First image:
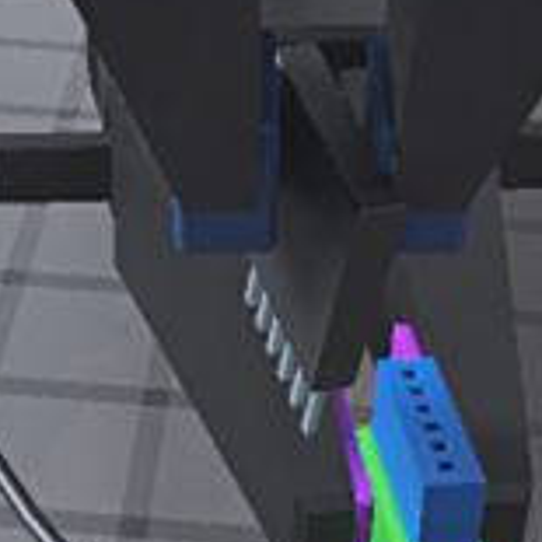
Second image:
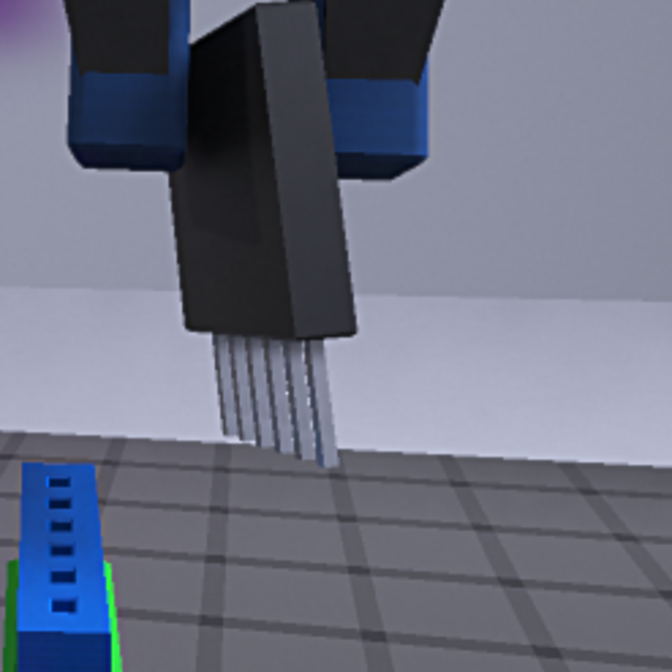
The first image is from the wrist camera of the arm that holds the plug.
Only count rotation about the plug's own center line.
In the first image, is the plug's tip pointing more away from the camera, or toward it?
away
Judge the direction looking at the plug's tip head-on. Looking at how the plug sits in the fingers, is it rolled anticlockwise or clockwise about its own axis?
clockwise
